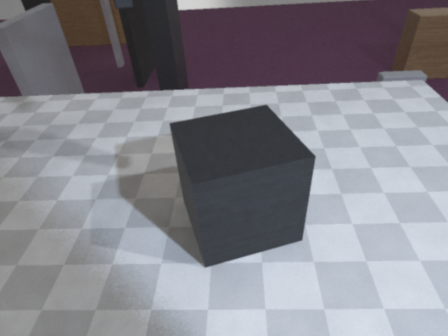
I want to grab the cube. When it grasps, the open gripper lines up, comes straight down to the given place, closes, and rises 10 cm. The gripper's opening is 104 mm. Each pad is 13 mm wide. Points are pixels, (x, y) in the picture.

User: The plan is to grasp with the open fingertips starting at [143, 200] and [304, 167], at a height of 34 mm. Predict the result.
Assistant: It's held firmly, and lifts cleanly.
